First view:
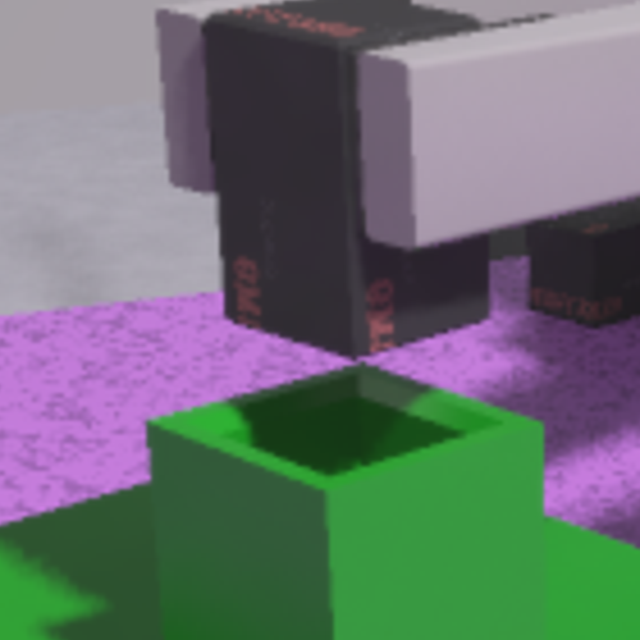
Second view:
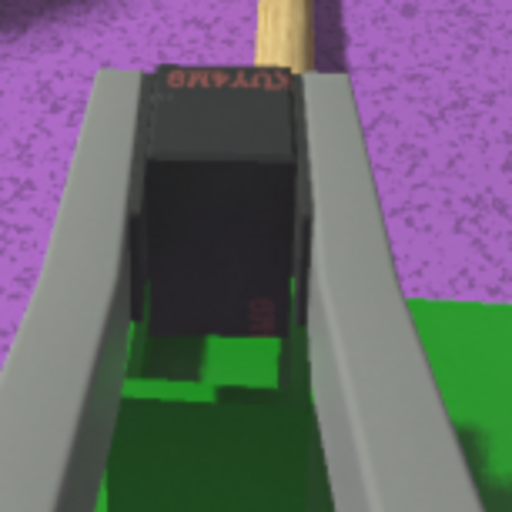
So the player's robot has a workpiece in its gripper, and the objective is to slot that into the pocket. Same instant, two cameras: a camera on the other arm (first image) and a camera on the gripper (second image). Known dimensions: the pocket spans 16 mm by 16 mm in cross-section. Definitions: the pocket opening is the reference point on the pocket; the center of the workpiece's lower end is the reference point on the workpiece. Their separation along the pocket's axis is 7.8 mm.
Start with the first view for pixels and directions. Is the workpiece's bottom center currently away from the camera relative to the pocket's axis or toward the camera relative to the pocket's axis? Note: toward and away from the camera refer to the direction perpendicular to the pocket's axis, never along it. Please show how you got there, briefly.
The first view: bottom at [359, 323], pocket at [345, 421]
The second view: bottom at [219, 284], pocket at [213, 316]
Let g be the gap along the axis, d the offset away from the first view's camera, and s the offset to the right in the first view
s ≈ 1.5 mm
In the first view it looks 8.2 mm out along the axis: 0.95 g + 0.33 d = 8.2
In the second view it looks 0.6 mm across the axis (right is positive): 0.74 d - 0.67 s = 0.6
Solving: g = 7.9 mm, d = 2.2 mm
=> Away
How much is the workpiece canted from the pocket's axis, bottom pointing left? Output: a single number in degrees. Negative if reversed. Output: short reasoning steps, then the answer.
Bottom at [359, 323]
20 mm back along its center line: [347, 83]
If it were straight, that would be at [347, 83]
The difference has a component of 0.0 px left
At about 12.72 px/mm, that's 0.0 / 12.72 = 0.0 mm
Its back end leans asin(0.0 / 20) = 0° that way
=> 0
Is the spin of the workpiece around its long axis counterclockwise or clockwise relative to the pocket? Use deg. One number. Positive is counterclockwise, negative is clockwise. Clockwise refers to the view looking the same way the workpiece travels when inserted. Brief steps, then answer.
Across its bottom, its midline runs from [293, 341] to [421, 305]
Matched to the pocket, that would run from [290, 340] to [424, 306]
So it's rolled about 3° counterclockwise
=> 3
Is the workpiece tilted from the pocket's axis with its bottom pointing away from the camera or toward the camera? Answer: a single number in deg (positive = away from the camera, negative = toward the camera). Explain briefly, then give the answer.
If it were straight, the workpiece would be seen about 73° from end-on
It's seen about 73° from end-on
Its back end leans 73 - 73 = 0°
=> 0
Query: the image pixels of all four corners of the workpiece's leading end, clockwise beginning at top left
[234, 323], [363, 288], [481, 322], [354, 360]
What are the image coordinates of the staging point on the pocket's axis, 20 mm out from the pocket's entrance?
[333, 186]
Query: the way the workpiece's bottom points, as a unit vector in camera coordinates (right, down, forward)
[-0.04, 0.91, 0.42]
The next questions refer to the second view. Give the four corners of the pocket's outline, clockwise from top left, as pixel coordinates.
[155, 261], [281, 268], [278, 378], [139, 369]
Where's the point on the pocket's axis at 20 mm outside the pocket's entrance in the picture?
[215, 186]
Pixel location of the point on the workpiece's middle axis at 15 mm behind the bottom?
[221, 183]
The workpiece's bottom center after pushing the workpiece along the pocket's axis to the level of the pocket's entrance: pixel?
[219, 334]
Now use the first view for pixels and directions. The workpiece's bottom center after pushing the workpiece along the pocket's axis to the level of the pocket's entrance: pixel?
[363, 412]
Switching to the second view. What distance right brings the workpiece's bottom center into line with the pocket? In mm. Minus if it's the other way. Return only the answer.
-0.6
